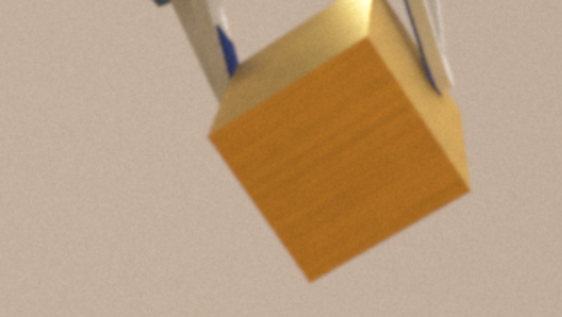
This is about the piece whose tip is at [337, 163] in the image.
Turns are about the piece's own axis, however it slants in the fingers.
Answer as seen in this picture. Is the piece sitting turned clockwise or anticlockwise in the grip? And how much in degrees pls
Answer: anticlockwise, 12.2°
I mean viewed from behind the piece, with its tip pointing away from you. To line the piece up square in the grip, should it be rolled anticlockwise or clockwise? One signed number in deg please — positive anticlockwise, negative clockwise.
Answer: 12.2
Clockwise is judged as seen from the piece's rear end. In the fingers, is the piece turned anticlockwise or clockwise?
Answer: clockwise
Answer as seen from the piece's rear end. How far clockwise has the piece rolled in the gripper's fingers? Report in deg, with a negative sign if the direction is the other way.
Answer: 12.2
